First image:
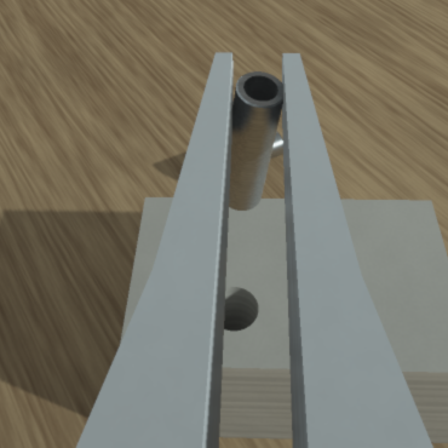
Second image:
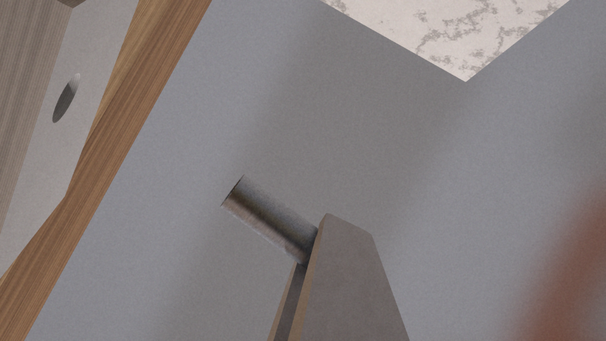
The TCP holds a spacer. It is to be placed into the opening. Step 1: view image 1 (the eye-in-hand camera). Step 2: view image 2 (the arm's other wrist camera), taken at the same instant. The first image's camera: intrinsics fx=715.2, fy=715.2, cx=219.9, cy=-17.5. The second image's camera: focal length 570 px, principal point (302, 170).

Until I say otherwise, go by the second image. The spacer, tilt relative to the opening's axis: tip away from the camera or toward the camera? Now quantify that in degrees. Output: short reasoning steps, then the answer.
If it were straight, the spacer would be seen about 95° from end-on
It's seen about 93° from end-on
Its back end leans 95 - 93 = 2° toward the camera, so its tip points away from the camera
=> Away, 2 degrees

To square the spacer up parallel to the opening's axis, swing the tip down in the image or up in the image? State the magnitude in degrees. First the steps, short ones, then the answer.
Tip at (232, 190)
20 mm back along its center line: (303, 242)
If it were straight, that would be at (311, 227)
The difference has a component of 16.5 px down in the image
At about 4.41 px/mm, that's 16.5 / 4.41 = 3.7 mm
Its back end leans asin(3.7 / 20) = 11° that way, so its tip points up in the image
=> Down, 11 degrees

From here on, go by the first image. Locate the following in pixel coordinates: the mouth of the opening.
(233, 308)

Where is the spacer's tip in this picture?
(240, 191)

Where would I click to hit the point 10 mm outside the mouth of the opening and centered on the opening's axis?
(233, 280)

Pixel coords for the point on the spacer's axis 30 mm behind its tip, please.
(260, 91)

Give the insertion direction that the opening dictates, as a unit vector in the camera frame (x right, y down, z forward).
[0.02, 0.87, 0.49]

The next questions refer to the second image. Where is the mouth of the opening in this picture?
(66, 98)

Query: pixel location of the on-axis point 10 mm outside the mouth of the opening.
(111, 119)

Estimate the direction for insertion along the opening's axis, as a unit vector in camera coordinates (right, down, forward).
[-0.88, -0.43, -0.19]

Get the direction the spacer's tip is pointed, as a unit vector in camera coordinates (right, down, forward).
[-0.79, -0.60, -0.13]

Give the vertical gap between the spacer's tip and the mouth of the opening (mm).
39.8 mm

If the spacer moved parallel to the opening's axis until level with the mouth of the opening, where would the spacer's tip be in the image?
(60, 108)

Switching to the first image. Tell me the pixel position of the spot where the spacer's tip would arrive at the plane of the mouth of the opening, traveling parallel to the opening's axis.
(241, 315)
